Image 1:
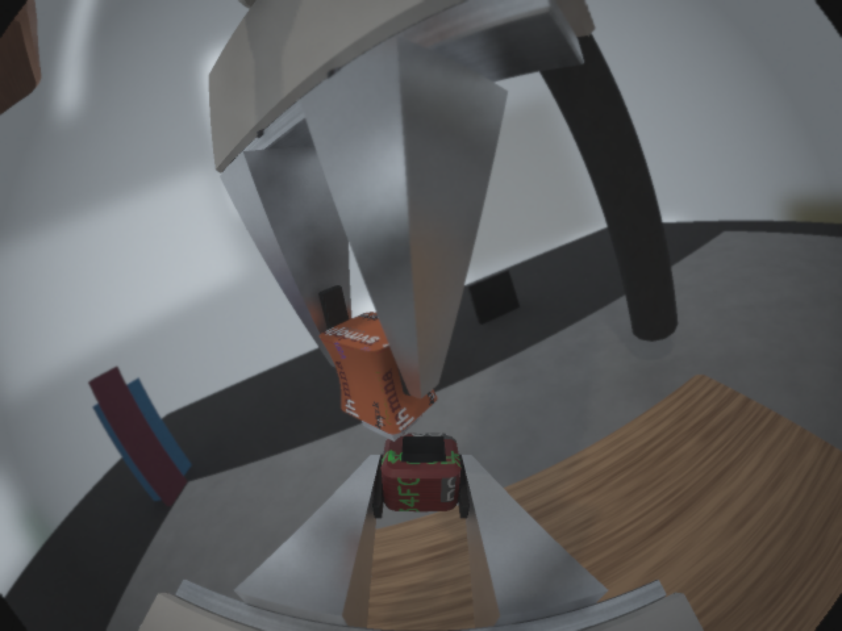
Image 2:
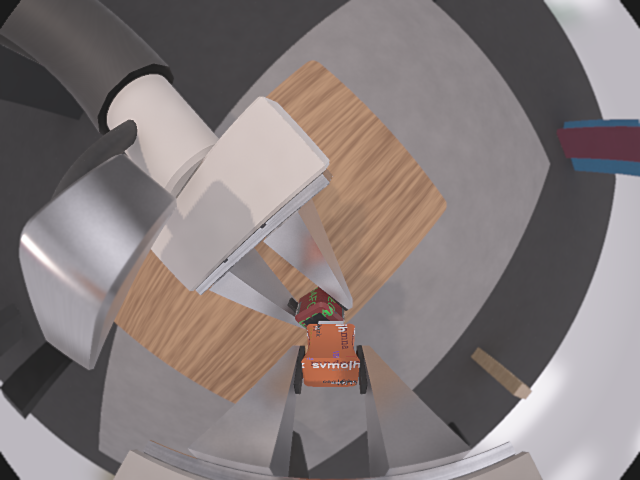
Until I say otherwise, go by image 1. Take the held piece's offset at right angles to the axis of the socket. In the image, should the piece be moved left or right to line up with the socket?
Right
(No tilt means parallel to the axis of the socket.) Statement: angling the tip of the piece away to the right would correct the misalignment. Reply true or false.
false
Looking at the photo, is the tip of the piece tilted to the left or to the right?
To the right.
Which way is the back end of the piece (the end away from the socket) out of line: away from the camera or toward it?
Toward it
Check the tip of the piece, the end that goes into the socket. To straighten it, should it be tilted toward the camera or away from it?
Toward the camera
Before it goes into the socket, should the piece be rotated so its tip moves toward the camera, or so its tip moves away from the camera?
It should be rotated so its tip moves toward the camera.
